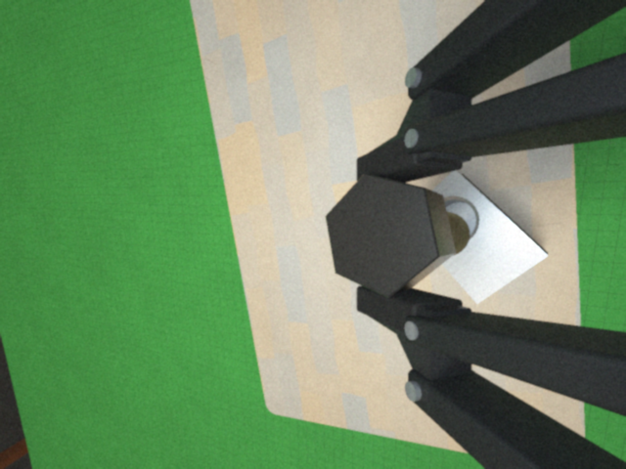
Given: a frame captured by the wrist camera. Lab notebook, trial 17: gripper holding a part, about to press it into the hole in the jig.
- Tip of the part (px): [445, 234]
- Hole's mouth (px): [451, 220]
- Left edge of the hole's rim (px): [429, 221]
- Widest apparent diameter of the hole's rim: 46 px
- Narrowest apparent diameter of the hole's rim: 43 px
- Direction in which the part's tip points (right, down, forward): [0.57, 0.00, 0.82]
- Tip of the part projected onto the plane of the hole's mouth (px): [456, 234]
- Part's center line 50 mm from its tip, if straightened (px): [414, 234]
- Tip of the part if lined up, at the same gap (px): [440, 219]
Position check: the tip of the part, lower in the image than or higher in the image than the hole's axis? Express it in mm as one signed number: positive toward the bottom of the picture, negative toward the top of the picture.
+7.8
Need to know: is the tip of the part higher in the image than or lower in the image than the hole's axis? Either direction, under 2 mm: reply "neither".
Lower
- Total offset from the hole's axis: 8.2 mm
